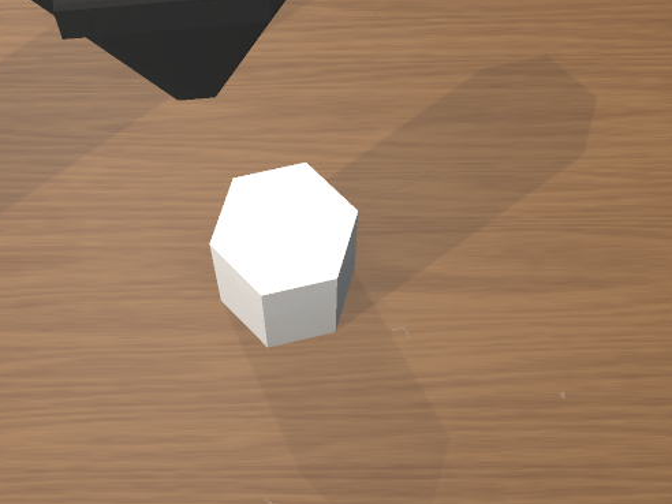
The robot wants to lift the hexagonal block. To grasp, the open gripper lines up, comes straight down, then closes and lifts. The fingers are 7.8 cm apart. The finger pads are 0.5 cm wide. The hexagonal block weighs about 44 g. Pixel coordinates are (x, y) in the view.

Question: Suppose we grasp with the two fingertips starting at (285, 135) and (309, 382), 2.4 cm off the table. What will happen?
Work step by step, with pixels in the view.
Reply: Way in: clear.
The fingers overlap it by 1.9 cm from their tips.
Width at the pads: 3.6 cm
Once gripped, the pads press on it about 5° from head-on.
Weight: about 44 g
Center of mass: (286, 257), 0.3 cm horizontally from the middle of where it's gripped
The pads can hold that.
Answer: It's held firmly, and lifts cleanly.
